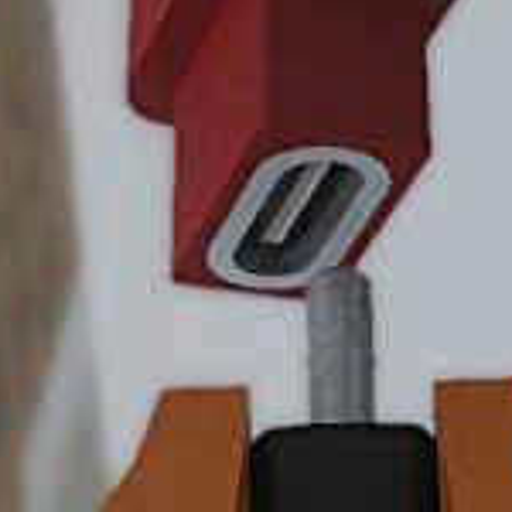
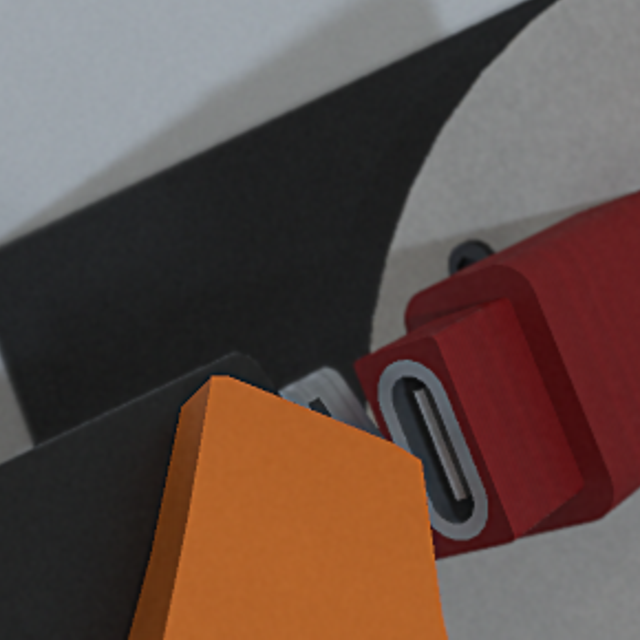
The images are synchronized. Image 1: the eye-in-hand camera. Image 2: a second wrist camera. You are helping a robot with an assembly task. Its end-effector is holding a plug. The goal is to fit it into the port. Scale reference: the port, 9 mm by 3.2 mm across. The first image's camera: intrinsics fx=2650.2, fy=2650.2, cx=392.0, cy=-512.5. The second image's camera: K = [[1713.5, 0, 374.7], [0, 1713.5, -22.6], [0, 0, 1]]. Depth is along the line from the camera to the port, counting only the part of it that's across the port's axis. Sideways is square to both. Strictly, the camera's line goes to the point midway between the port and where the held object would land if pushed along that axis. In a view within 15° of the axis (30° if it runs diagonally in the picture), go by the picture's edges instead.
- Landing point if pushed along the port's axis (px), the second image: (383, 414)
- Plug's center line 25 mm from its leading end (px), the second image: (41, 614)
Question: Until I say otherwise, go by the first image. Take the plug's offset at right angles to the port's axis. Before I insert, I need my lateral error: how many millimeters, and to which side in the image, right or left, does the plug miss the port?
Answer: 2 mm, right
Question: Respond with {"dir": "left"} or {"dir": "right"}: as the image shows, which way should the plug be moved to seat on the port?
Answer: {"dir": "left"}
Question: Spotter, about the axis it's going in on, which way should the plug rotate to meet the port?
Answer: Clockwise
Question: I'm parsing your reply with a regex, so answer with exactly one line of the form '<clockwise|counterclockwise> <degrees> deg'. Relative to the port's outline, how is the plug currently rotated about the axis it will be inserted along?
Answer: counterclockwise 19 deg
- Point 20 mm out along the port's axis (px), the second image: (202, 595)
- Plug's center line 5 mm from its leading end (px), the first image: (343, 445)
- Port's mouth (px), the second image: (432, 449)
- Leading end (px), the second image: (361, 427)
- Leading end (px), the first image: (340, 316)
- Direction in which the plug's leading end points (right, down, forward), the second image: [0.59, -0.14, 0.80]
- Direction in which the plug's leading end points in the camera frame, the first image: [-0.03, -0.72, 0.69]
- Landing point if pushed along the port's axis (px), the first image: (339, 261)
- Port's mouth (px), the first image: (297, 219)
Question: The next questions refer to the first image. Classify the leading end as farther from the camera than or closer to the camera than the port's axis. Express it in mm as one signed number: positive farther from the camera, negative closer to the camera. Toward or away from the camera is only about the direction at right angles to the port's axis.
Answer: 3
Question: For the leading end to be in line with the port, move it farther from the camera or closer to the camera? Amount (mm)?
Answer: Closer, 3 mm
